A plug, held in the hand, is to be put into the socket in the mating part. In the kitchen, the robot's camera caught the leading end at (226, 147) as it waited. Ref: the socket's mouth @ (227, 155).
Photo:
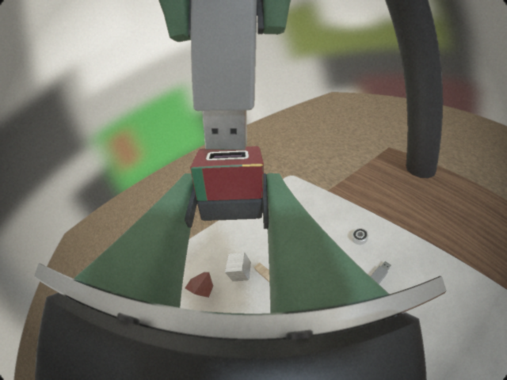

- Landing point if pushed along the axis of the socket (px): (227, 163)
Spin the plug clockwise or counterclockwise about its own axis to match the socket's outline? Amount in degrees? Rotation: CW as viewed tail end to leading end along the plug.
6° counterclockwise
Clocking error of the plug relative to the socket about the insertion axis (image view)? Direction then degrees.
CW 6 deg
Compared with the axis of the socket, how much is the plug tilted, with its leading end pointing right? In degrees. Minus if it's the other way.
-1
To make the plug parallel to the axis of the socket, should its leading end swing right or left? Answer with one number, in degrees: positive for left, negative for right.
-1
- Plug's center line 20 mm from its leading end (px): (224, 79)
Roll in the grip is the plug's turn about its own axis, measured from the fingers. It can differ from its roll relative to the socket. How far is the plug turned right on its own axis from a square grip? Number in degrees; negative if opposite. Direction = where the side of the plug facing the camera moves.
-2
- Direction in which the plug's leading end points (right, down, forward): [-0.02, 0.83, 0.56]
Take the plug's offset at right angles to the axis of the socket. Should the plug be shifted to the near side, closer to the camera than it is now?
No
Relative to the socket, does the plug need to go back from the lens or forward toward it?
Back from the lens, 6.3 mm.
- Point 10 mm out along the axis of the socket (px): (225, 127)
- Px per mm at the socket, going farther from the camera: 1.2
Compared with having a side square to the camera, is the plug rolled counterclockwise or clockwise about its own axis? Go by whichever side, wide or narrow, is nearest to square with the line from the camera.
Clockwise
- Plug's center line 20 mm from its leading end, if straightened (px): (222, 80)
